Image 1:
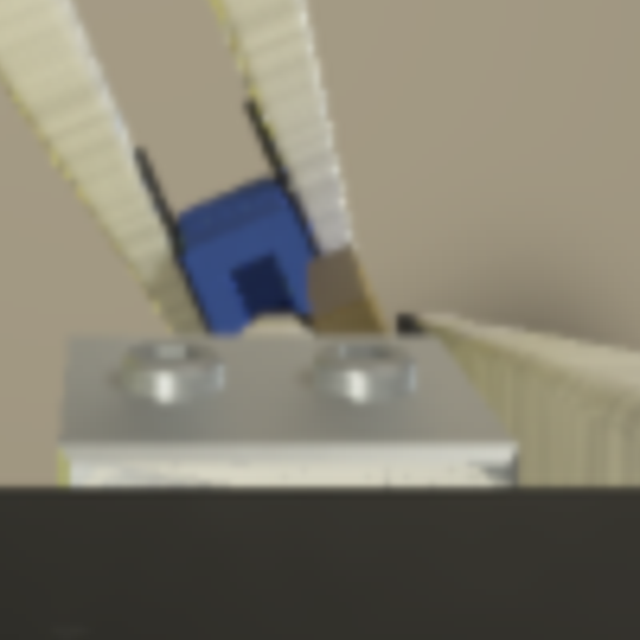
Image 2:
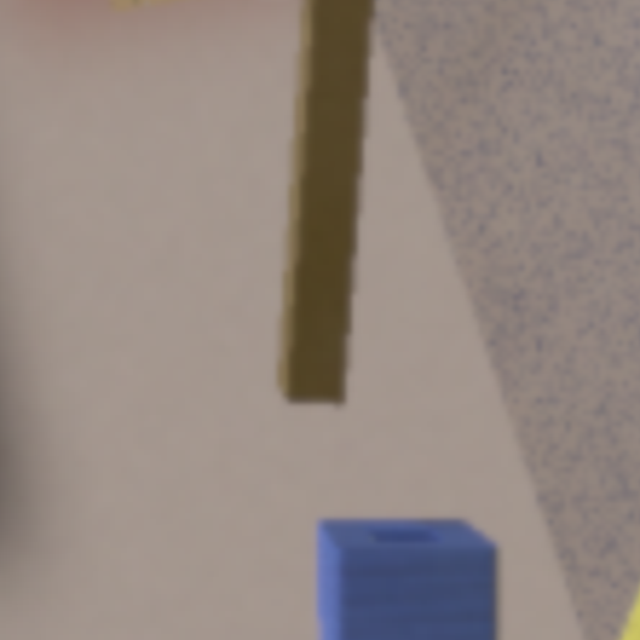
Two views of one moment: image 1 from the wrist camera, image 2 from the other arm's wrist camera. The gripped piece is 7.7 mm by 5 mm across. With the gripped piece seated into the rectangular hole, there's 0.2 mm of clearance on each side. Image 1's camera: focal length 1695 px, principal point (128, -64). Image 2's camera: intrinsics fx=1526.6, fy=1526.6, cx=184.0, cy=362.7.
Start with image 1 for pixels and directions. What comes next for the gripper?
Tilt the gripped piece's tail end 6° right and 5° down in the image, pivoting on its leading end. Roll it 2° clockwise, as seen from its tail end. Shift the gripped piece 7.4 mm left and 3.9 mm down in the image. Then push it straight in.
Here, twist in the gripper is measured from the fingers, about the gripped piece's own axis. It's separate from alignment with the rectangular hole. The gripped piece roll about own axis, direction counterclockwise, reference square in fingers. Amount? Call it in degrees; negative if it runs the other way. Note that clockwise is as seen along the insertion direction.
25
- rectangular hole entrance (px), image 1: (264, 296)
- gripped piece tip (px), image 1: (344, 285)
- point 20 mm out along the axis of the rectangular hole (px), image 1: (281, 340)
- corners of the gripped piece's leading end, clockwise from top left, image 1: (306, 262), (350, 242), (382, 309), (338, 329)
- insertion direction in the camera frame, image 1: [-0.01, -0.01, 1.00]
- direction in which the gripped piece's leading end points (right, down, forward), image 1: [0.10, 0.08, 0.99]
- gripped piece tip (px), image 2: (309, 396)
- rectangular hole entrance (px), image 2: (403, 532)
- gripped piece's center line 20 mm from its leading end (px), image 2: (325, 166)
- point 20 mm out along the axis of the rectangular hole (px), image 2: (403, 306)
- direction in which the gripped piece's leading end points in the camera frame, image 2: [-0.05, 0.98, 0.17]
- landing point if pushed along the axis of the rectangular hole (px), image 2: (310, 535)
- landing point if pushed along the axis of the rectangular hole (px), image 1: (329, 262)
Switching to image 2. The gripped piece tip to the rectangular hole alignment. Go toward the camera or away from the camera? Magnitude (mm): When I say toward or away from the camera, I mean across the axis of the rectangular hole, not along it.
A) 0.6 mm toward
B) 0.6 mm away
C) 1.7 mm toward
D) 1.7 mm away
D
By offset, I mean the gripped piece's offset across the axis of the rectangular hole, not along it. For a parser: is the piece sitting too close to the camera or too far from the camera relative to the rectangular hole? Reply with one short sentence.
It is too close to the camera.
